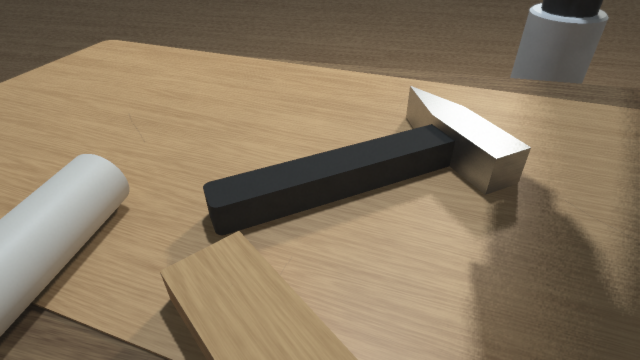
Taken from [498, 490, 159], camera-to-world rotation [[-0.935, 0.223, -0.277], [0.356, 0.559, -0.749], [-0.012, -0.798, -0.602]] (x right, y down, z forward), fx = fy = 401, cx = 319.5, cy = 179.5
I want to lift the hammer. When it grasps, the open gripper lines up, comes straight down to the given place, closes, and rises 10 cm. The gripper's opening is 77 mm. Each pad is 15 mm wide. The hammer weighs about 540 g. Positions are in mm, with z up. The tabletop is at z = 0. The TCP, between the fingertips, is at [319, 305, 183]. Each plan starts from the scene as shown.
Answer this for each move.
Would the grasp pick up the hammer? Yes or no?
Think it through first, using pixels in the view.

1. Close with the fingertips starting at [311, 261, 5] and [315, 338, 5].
Open fingertips: [441, 120] and [506, 175]
Their height above the table: 5 mm
Way in: a finger hits the hammer at [527, 146].
Answer: No

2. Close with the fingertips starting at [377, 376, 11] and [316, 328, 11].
Open fingertips: [464, 232] and [496, 160]
Their height above the table: 11 mm
Way in: a finger hits the hammer at [490, 136].
Answer: No

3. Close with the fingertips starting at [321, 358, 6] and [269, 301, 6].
Open fingertips: [520, 195] and [521, 134]
Their height above the table: 6 mm
Way in: clear.
The fingers overlap it by 22 mm from their tips.
They meet a corner or a slope.
That's too steep for friction to hold.
Answer: No
